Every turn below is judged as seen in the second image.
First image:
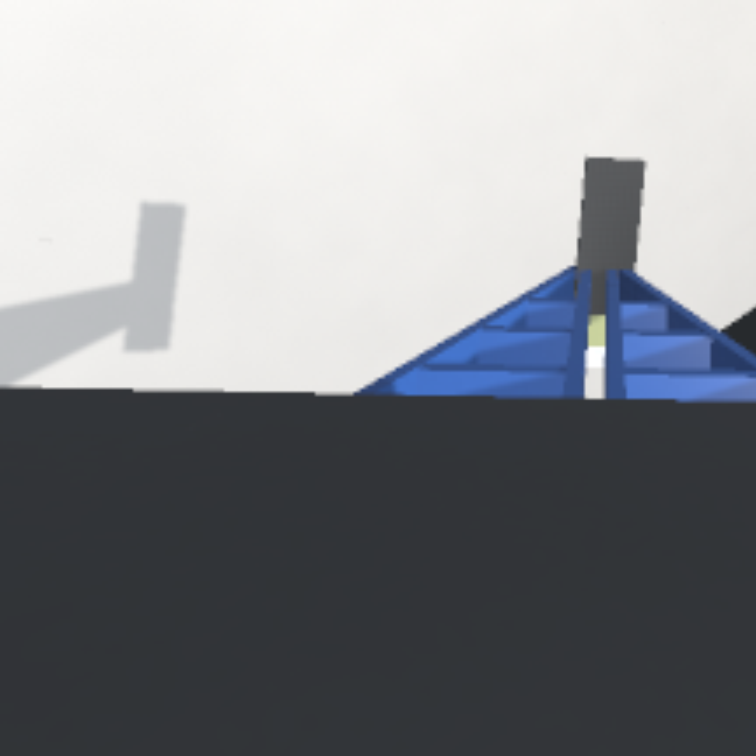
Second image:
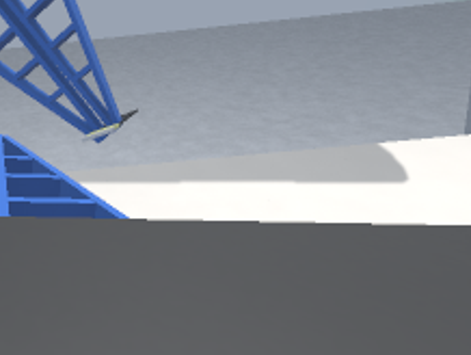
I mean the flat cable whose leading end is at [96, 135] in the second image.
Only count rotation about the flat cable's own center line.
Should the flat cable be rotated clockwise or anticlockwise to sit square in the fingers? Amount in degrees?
Anticlockwise, 17.3 degrees
